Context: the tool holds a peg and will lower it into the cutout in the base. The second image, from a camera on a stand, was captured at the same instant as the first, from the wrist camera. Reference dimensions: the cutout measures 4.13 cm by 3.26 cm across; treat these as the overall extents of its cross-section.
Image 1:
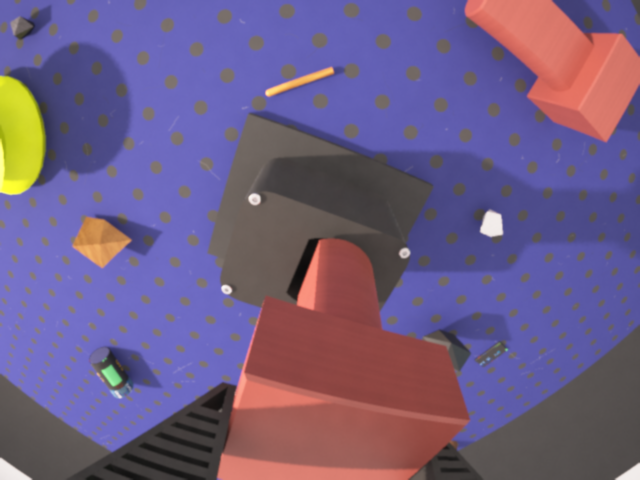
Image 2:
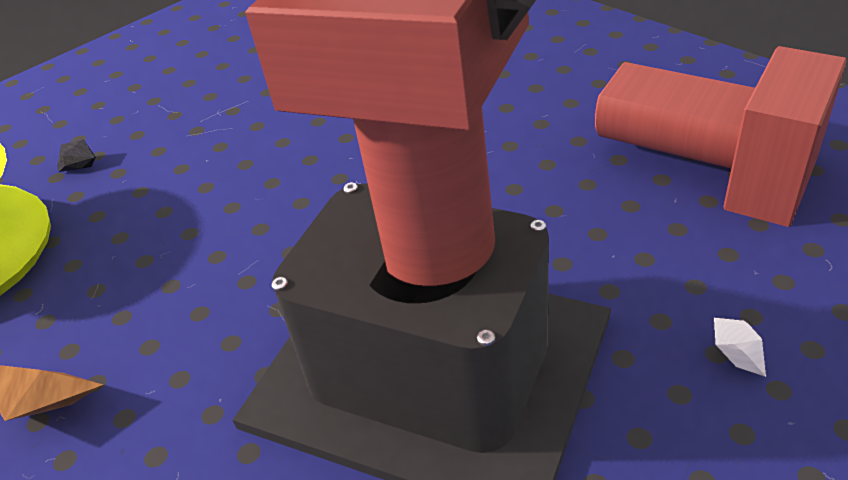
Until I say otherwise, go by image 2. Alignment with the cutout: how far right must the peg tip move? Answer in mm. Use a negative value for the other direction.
-6
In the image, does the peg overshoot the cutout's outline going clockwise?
No.
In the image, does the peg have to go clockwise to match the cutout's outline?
Yes.
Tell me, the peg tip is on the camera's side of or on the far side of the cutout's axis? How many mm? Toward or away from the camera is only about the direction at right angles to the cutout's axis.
Far side, 2 mm
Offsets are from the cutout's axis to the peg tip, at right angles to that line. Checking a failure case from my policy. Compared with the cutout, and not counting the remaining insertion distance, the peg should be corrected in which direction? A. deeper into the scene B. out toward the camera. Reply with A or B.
B
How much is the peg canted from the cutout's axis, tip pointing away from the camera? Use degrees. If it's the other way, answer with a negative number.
-2
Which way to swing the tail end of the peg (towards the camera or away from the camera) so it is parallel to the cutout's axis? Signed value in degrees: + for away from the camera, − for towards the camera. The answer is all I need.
-2
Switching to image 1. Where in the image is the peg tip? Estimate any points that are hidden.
(331, 274)
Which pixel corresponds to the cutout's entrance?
(319, 274)
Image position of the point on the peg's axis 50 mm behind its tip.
(329, 344)
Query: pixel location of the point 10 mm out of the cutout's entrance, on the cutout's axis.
(319, 286)
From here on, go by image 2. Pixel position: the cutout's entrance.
(420, 259)
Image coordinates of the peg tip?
(436, 246)
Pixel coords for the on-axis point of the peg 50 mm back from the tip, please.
(416, 125)
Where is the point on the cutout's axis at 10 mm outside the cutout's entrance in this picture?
(417, 238)
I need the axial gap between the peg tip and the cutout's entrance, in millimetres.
4 mm
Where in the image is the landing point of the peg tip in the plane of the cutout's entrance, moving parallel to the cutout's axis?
(437, 254)
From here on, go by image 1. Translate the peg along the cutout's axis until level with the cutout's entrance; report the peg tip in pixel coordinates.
(331, 270)
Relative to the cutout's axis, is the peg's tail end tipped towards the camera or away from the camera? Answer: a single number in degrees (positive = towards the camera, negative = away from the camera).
2
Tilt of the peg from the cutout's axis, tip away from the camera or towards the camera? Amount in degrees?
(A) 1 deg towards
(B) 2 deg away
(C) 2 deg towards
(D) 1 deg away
B
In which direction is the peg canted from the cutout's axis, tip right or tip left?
Right
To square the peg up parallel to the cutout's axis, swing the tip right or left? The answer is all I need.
Left
